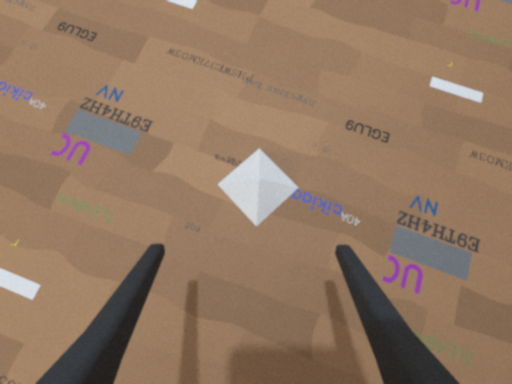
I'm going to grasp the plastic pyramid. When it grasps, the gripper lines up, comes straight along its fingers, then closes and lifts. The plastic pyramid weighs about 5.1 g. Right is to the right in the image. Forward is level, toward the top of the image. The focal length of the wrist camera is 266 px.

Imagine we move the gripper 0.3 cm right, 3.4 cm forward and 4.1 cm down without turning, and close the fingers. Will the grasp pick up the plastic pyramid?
No

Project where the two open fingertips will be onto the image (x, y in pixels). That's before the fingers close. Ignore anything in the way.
[199, 188] and [314, 189]

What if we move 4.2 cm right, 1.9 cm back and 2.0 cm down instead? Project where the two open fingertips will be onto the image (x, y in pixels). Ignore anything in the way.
[275, 296] and [421, 296]

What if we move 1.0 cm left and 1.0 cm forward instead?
[140, 221] and [307, 222]
